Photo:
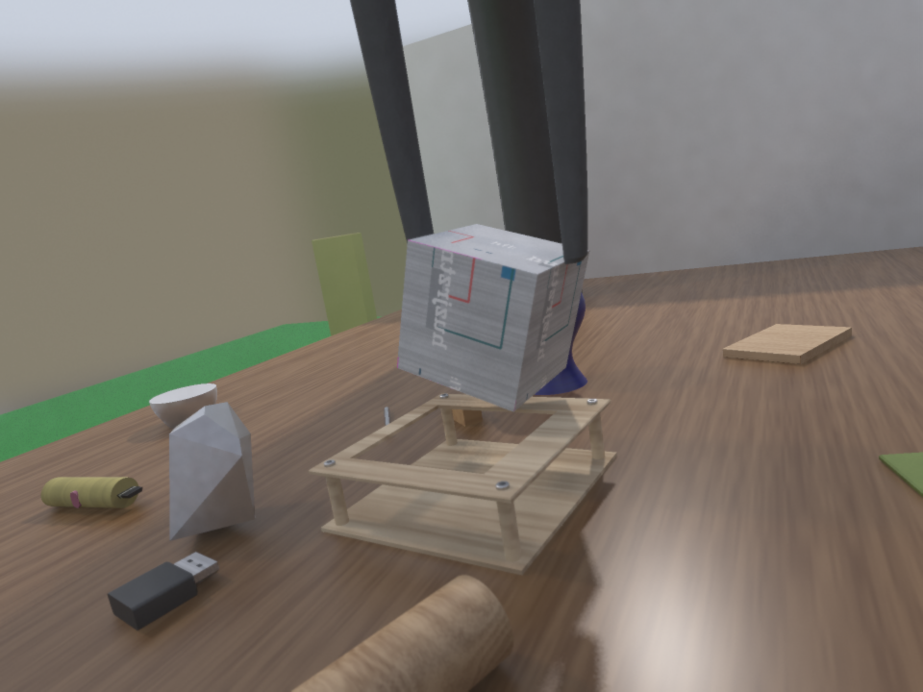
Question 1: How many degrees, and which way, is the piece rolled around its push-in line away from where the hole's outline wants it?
2° counterclockwise.
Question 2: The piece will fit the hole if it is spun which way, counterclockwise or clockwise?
clockwise
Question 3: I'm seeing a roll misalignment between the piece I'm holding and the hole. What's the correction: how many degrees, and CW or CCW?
2° CW
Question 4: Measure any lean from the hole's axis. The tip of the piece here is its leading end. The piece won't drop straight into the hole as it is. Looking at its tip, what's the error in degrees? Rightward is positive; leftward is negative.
-15°
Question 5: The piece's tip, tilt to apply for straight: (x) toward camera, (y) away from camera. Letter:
x
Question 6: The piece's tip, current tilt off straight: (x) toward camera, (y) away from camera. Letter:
y
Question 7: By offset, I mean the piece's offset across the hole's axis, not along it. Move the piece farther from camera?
No
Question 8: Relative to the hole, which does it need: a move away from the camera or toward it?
toward
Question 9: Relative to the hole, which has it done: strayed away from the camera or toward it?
away
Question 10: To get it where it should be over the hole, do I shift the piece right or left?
left
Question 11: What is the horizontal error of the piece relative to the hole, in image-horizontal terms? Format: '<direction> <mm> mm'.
right 14.7 mm
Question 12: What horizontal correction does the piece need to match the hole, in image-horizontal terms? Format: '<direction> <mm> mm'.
left 14.7 mm
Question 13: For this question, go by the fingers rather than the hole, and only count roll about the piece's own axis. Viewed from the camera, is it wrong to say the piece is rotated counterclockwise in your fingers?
Yes
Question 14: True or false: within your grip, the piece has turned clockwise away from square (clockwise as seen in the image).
True
